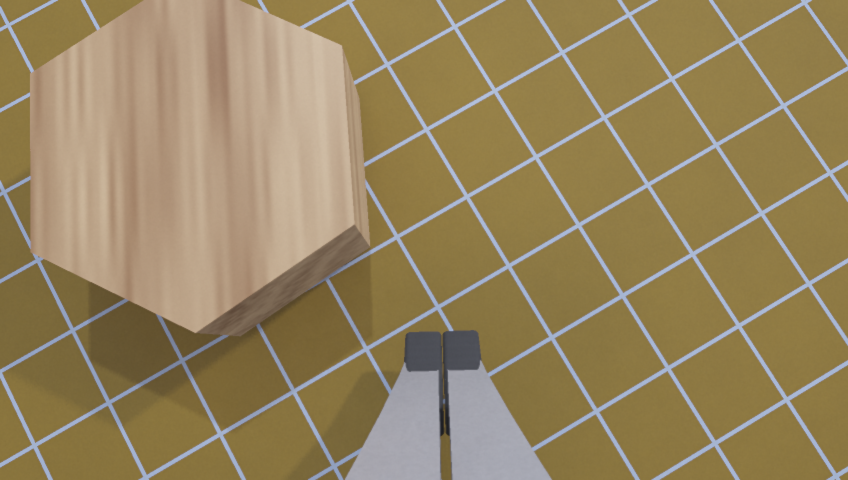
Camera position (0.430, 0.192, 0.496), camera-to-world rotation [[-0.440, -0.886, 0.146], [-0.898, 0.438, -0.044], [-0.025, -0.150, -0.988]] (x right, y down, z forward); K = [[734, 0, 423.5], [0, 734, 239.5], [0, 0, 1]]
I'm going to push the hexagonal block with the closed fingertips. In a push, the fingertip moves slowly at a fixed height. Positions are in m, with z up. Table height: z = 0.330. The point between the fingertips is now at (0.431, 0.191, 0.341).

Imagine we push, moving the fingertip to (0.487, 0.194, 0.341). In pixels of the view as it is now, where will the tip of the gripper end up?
(317, 120)

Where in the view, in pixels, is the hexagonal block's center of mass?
(213, 166)

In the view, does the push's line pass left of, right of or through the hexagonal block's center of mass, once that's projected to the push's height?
Right of it

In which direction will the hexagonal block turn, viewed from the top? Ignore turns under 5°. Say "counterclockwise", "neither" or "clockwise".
counterclockwise
